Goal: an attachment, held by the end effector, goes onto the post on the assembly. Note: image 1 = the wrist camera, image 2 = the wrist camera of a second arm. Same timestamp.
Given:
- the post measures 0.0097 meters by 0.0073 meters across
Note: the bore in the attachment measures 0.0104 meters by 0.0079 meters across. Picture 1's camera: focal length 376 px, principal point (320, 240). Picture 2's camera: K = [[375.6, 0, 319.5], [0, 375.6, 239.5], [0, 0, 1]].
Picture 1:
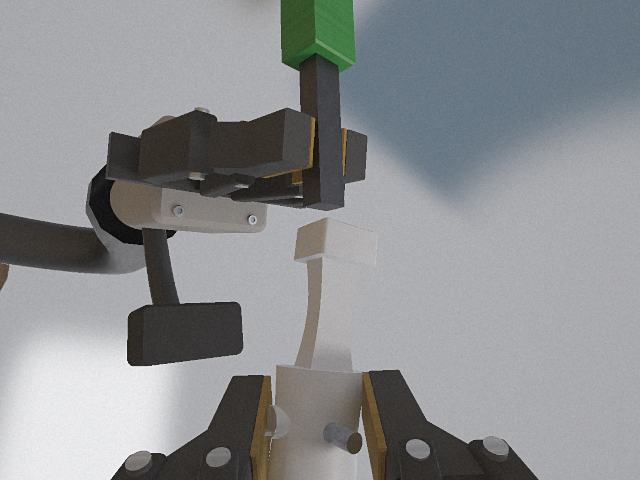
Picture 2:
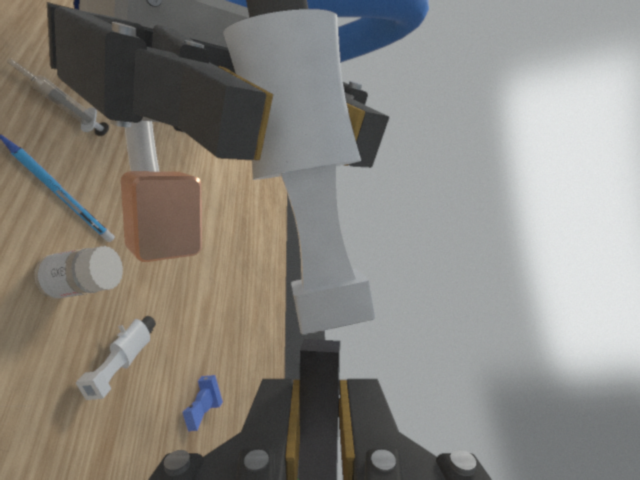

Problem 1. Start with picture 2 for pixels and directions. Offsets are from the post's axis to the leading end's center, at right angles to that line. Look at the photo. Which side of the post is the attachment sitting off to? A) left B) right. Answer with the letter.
B
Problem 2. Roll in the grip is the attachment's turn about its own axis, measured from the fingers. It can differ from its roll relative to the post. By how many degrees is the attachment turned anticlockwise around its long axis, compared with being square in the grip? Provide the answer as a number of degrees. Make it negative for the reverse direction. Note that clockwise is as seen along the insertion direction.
-32
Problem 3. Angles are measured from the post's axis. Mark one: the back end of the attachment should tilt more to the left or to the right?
right
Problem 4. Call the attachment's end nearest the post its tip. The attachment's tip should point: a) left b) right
a
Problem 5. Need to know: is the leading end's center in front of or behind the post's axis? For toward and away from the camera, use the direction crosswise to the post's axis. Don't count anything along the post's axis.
behind
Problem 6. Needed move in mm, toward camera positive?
2 mm
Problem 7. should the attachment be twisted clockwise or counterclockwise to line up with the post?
clockwise
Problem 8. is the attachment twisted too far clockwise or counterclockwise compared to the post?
counterclockwise
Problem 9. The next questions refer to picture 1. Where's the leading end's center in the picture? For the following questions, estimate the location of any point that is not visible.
(337, 230)
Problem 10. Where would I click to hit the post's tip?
(323, 207)
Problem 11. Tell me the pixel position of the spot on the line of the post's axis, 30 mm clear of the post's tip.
(327, 312)
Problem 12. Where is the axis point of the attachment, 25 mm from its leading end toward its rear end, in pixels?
(328, 318)
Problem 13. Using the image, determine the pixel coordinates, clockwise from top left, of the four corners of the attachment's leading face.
(296, 228), (325, 216), (379, 233), (346, 242)
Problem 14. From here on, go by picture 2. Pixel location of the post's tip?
(320, 345)
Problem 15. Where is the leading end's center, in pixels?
(334, 317)
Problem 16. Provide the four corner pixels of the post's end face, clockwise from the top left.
(303, 338), (340, 340), (339, 352), (299, 350)
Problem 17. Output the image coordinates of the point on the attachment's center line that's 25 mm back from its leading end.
(317, 222)
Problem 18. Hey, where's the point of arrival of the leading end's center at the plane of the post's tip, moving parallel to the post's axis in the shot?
(333, 343)
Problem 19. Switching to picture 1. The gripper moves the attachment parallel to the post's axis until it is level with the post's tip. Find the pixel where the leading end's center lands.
(336, 207)
